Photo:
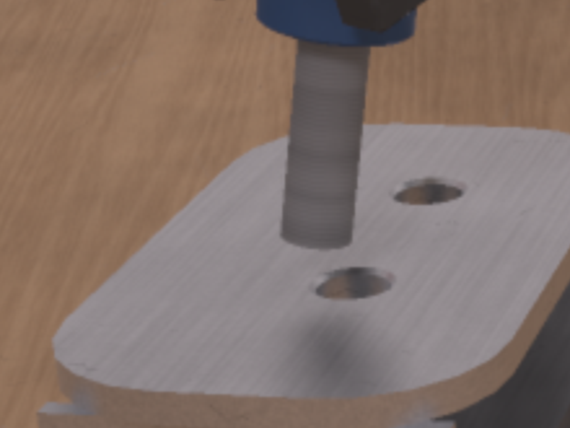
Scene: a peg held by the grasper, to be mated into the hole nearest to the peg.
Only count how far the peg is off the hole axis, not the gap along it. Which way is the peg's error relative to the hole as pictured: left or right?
Left
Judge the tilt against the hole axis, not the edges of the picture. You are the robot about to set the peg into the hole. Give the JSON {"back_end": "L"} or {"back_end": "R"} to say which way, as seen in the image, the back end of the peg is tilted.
{"back_end": "R"}
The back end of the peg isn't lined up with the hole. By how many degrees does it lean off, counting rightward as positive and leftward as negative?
+10°
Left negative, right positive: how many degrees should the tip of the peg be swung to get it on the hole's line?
10°
